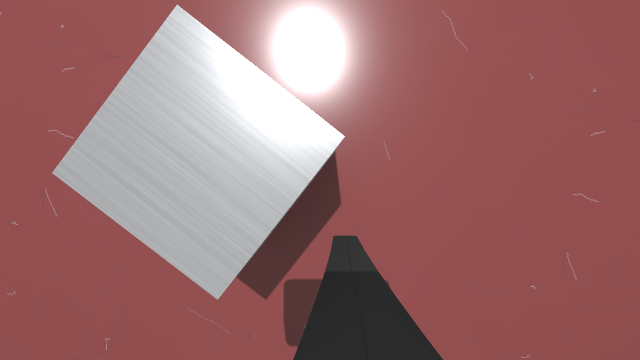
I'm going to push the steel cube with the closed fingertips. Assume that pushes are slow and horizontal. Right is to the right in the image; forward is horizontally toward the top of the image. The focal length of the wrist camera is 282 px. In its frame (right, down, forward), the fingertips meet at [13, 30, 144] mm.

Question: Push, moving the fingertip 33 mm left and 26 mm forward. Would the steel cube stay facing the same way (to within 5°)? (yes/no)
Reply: yes

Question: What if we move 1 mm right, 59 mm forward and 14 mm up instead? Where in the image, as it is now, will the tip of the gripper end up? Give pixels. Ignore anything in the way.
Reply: [350, 117]

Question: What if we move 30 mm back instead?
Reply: [344, 296]
